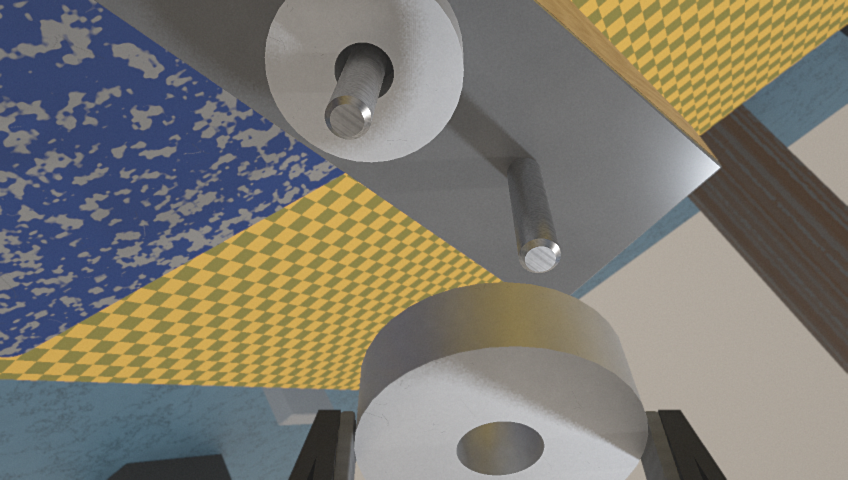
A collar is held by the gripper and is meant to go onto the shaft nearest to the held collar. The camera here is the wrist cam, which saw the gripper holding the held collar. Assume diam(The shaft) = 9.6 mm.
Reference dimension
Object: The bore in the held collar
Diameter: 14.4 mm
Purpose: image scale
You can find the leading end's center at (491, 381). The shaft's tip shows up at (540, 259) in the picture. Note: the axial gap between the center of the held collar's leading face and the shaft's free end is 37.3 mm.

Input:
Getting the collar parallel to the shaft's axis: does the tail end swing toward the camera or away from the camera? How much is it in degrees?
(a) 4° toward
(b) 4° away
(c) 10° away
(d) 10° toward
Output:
a

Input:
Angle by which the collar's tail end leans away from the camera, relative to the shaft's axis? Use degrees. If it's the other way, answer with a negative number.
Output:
4
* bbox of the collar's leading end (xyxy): [360, 281, 624, 460]
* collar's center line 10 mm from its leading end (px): (497, 427)
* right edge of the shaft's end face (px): (555, 257)
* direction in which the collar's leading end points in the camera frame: [-0.01, -0.59, 0.80]
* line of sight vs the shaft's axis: 35°
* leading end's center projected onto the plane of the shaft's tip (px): (484, 263)
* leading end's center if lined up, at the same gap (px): (562, 377)
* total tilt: 5°
